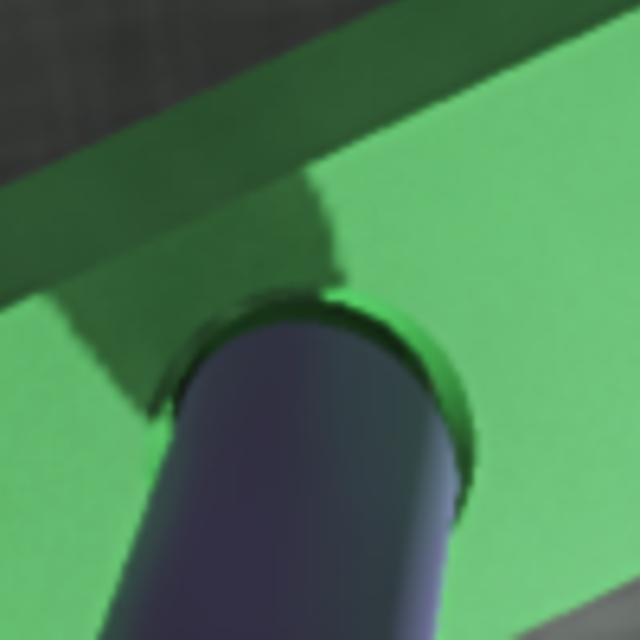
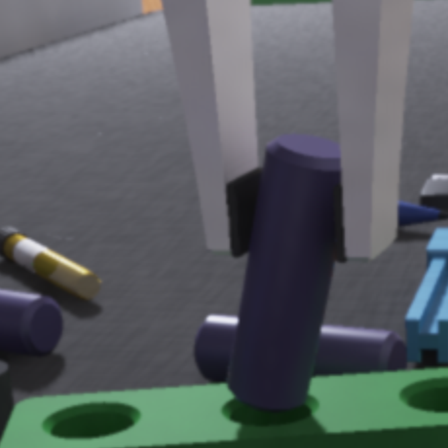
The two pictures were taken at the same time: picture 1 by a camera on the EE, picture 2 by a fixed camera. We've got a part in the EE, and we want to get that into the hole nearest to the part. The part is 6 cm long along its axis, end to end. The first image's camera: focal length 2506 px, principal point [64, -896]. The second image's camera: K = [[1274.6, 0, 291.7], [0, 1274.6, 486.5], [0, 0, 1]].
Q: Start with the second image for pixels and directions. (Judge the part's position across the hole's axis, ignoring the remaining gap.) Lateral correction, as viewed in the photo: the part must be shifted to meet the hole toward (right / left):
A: Right
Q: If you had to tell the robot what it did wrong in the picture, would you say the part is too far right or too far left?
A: I'd say it's too far left.
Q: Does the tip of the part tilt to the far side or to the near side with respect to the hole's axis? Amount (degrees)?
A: 6° to the far side
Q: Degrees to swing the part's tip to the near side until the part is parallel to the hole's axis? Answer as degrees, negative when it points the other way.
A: 6
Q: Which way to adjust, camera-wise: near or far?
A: Far.
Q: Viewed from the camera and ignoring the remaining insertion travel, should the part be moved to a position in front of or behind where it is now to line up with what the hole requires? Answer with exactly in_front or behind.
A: behind
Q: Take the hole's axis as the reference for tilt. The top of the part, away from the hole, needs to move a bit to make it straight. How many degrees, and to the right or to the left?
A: 13° to the left
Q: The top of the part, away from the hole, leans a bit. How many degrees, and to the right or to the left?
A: 13° to the right
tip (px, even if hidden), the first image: [317, 450]
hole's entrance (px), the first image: [309, 450]
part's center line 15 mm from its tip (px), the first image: [286, 574]
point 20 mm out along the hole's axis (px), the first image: [348, 624]
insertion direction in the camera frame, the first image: [-0.02, 0.00, 1.00]
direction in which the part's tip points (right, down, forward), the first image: [0.23, 0.00, 0.97]
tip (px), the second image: [265, 396]
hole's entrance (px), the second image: [270, 407]
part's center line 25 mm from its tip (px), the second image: [284, 299]
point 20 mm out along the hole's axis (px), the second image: [264, 326]
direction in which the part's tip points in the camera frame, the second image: [-0.17, 0.84, 0.51]
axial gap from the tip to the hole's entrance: 3.4 mm
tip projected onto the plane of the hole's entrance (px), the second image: [266, 409]
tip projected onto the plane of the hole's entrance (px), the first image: [311, 424]
